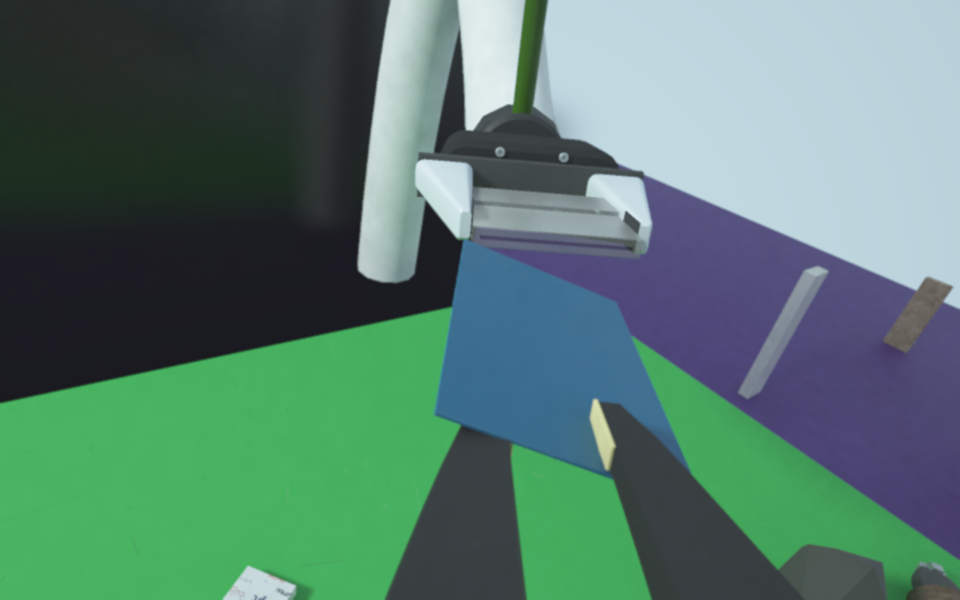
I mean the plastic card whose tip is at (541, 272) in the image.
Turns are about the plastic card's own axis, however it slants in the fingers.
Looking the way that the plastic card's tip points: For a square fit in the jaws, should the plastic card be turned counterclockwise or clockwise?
Counterclockwise
